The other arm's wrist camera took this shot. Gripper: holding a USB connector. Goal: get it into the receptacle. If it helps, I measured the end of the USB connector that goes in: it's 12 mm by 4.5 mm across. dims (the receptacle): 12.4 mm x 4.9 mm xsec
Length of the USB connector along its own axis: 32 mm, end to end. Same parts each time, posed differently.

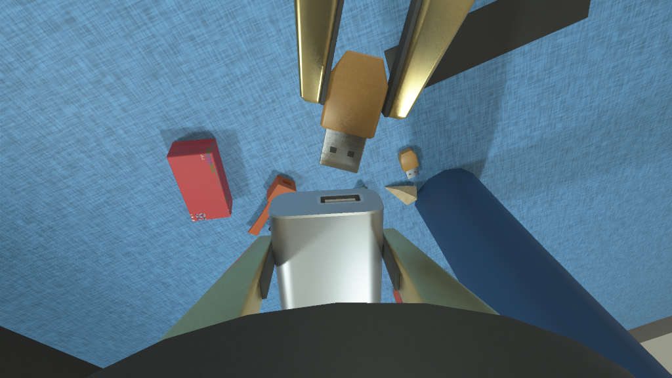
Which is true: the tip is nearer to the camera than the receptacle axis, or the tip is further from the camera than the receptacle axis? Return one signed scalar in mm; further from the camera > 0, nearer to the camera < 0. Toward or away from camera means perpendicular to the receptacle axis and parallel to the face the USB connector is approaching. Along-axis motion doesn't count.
2.1
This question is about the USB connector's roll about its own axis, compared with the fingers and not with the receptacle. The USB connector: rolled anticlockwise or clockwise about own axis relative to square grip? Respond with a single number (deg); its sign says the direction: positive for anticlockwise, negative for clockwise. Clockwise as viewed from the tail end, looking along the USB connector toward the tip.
-10
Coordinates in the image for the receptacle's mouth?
(340, 198)
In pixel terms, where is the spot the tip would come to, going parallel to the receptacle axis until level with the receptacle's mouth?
(339, 196)

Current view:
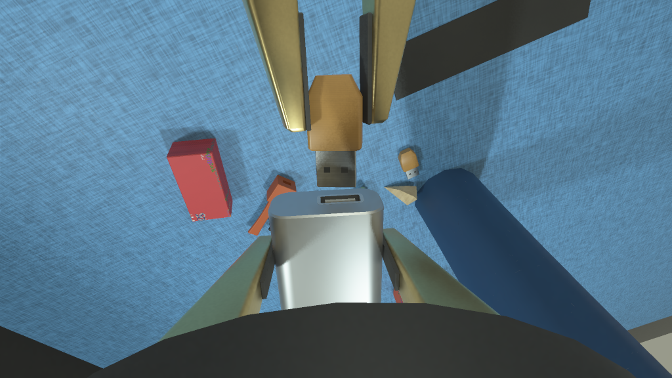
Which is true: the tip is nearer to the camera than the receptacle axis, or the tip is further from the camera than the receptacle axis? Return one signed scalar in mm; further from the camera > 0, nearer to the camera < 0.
1.4
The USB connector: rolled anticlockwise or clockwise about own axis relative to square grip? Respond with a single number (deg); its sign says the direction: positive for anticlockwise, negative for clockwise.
-25
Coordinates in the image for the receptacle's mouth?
(340, 198)
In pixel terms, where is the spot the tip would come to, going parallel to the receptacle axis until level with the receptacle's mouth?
(337, 197)

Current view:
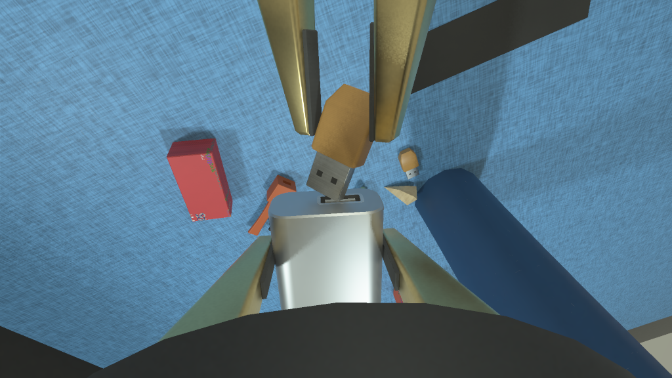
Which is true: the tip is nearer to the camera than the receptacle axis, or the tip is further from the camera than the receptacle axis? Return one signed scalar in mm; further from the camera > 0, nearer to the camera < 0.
0.4
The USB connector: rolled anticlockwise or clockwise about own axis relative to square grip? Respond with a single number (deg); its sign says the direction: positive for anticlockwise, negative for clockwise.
2
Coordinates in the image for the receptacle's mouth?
(340, 198)
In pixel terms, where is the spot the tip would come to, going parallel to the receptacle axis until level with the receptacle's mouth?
(324, 198)

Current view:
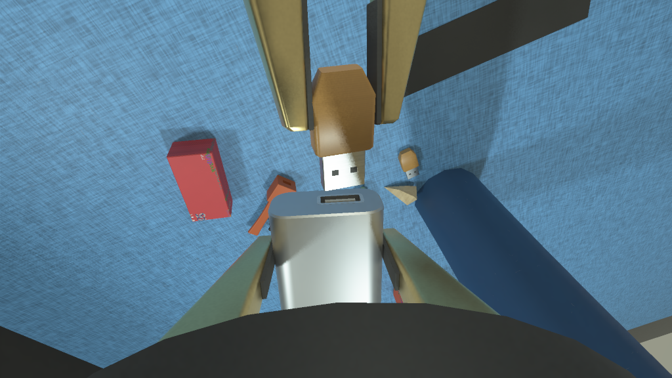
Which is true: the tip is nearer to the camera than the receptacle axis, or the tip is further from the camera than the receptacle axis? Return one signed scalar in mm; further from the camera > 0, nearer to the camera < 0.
-5.0
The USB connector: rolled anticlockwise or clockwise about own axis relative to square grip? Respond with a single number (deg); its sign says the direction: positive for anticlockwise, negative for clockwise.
-5
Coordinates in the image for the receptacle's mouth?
(340, 198)
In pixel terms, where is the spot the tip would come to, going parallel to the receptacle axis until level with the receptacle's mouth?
(343, 205)

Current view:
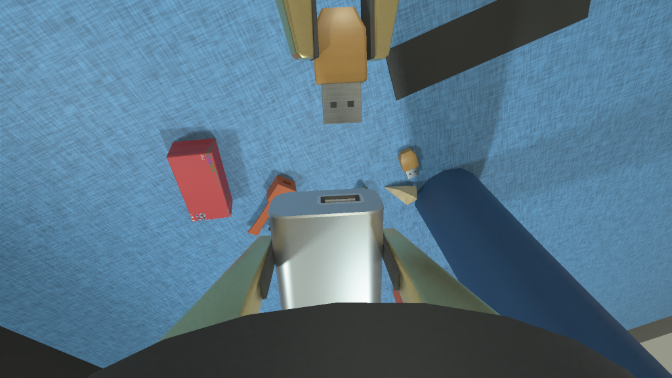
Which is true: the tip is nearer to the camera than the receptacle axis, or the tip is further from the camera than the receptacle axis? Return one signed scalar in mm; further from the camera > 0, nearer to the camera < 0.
10.3
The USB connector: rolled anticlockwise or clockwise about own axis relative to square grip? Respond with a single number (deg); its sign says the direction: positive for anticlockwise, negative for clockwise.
-20
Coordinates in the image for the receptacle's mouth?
(340, 198)
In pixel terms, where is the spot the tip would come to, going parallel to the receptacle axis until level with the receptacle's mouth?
(343, 186)

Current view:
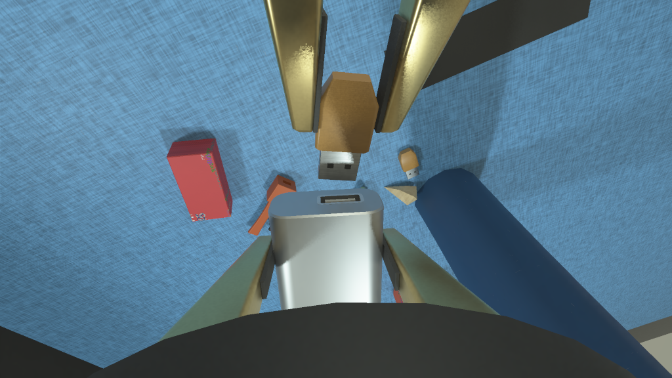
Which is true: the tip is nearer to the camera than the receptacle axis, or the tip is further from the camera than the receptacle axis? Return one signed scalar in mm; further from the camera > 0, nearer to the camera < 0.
4.2
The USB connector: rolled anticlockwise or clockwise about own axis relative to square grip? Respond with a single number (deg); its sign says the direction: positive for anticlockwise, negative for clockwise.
-7
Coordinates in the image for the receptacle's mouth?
(340, 198)
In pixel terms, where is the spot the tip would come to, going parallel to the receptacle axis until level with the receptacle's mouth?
(337, 193)

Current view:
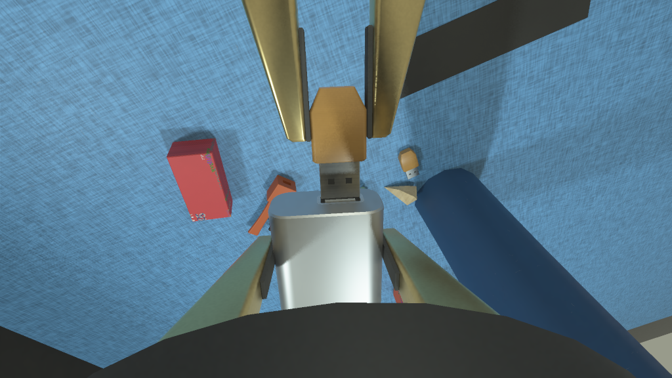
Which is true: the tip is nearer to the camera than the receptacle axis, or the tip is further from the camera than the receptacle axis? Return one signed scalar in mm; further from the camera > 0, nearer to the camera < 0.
0.0
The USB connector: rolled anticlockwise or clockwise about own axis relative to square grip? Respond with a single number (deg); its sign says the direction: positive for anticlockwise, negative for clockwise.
0
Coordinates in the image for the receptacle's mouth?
(340, 198)
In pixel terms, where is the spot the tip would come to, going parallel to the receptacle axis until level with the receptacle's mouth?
(340, 198)

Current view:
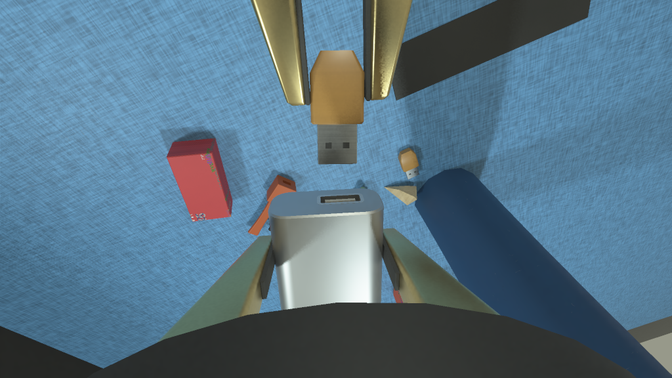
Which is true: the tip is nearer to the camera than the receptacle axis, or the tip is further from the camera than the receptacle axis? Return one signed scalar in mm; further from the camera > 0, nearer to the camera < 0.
3.9
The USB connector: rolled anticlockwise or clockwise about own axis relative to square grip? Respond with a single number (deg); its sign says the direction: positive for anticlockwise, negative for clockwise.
0
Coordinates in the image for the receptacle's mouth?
(340, 198)
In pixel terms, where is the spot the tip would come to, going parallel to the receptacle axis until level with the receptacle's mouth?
(338, 193)
